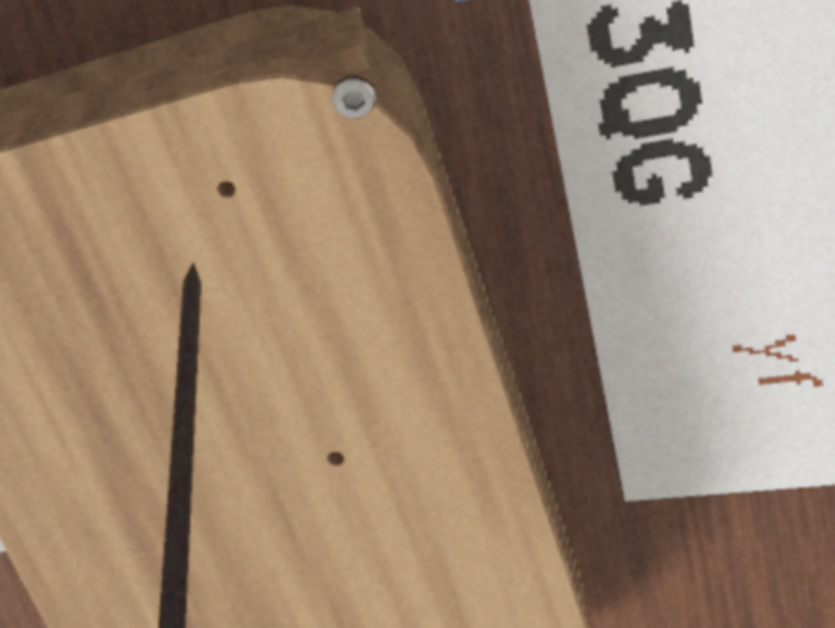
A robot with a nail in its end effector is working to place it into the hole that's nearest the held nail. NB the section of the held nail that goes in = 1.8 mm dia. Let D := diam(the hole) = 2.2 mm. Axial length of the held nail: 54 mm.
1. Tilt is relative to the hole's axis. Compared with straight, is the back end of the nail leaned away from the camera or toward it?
Away from the camera
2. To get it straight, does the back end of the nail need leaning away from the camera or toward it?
Toward the camera
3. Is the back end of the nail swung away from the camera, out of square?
Yes
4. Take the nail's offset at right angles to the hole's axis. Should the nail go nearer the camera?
No
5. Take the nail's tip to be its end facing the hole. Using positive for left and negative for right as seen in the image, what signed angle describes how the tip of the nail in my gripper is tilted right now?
7°
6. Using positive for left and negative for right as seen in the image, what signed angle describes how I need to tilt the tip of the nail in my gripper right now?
-7°
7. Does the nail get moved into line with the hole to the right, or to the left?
right
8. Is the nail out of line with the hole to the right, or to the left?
left
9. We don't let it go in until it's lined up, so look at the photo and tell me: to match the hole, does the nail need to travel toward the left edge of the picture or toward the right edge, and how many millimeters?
Toward the right edge, 1.7 mm
